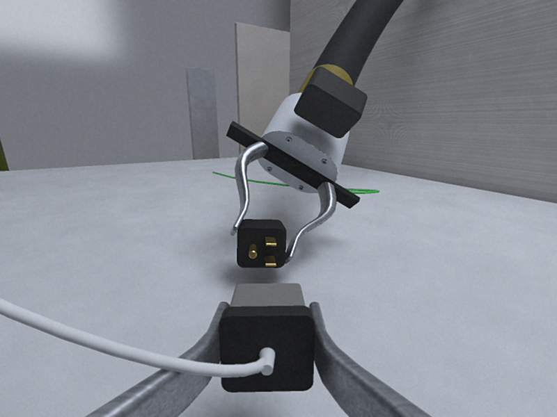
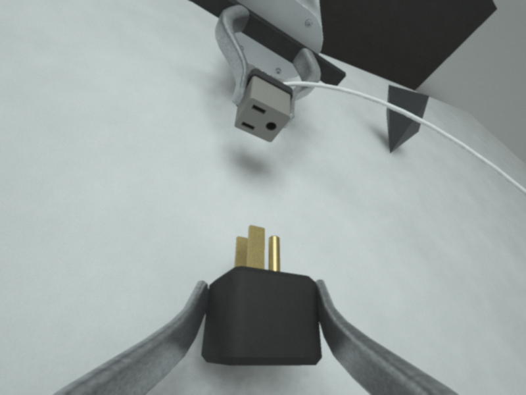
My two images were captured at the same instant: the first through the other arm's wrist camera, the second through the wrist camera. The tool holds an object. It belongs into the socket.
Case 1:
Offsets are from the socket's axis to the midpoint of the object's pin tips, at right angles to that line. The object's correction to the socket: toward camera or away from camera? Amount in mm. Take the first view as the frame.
Toward camera, 0.9 mm.
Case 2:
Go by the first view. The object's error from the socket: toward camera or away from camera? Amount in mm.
Away from camera, 0.9 mm.
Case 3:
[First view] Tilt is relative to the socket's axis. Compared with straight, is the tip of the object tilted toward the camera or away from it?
The tip is tilted 3° toward the camera.
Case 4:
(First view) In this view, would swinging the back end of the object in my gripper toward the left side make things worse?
Yes
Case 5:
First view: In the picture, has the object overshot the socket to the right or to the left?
It has overshot to the left.
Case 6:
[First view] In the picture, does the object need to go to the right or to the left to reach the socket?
It needs to go to the right.
